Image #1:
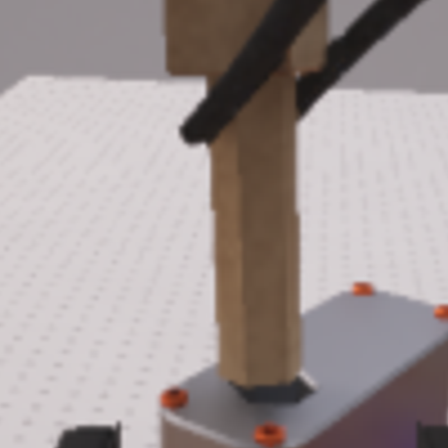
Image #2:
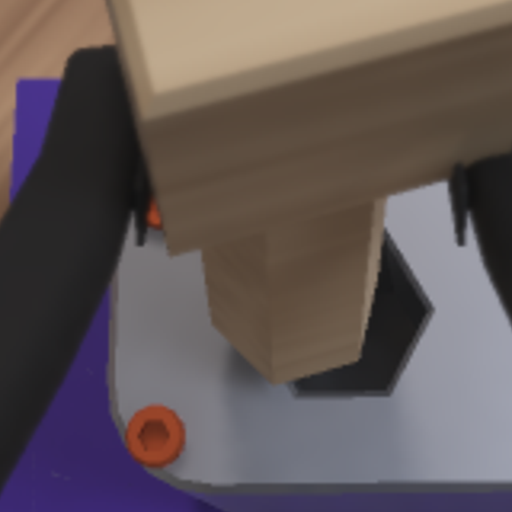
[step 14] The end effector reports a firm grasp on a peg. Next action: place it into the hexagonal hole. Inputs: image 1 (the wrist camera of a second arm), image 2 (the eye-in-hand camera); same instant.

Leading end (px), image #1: (260, 373)
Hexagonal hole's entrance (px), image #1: (274, 384)
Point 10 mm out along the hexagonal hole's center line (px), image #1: (276, 342)
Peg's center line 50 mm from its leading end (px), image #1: (253, 131)
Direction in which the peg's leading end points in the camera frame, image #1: [0.03, 0.97, 0.23]
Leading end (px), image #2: (295, 299)
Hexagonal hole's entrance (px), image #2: (340, 311)
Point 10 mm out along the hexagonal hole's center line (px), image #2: (334, 296)
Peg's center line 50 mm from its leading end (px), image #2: (293, 115)
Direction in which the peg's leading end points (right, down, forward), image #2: [0.00, 0.53, 0.85]
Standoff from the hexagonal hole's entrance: 4.3 mm
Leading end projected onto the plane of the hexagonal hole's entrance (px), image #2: (298, 306)
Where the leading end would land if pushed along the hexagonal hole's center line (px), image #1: (260, 391)

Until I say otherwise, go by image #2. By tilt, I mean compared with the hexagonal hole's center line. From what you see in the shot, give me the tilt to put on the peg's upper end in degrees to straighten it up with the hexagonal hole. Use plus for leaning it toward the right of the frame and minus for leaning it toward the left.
-5°

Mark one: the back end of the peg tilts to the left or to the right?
right

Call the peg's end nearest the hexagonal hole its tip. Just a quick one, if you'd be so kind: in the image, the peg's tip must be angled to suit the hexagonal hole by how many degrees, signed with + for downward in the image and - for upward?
-7°

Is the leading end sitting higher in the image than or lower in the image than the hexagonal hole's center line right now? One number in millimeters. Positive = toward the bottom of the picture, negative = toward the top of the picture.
-0.6

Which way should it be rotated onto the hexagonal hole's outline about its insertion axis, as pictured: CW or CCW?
CW

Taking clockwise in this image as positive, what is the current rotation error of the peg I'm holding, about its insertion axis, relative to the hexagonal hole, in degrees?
-16°
